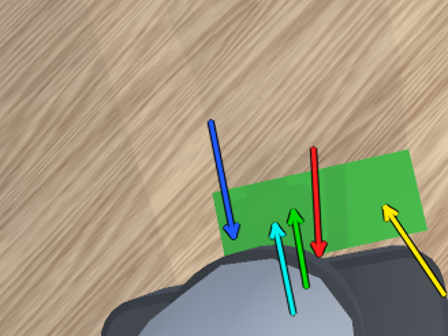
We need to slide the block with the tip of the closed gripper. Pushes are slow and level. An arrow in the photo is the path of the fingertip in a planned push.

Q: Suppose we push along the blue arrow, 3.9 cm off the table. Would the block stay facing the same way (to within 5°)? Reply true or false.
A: false
